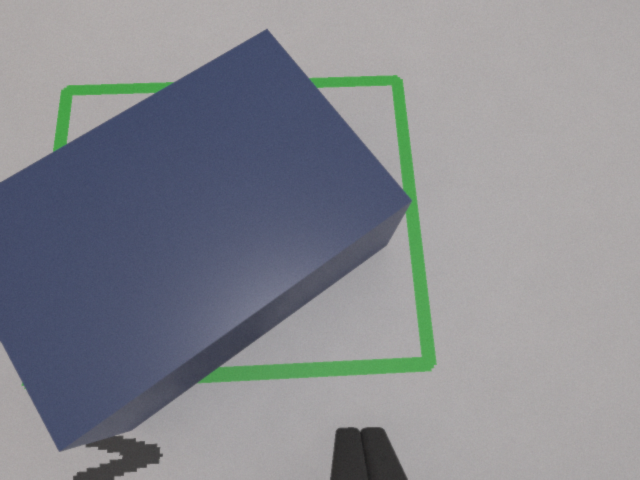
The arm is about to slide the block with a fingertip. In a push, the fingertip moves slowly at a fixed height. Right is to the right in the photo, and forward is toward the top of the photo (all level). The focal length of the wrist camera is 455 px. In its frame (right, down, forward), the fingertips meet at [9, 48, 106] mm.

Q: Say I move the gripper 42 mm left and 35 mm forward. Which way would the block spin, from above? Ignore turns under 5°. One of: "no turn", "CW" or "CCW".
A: CW
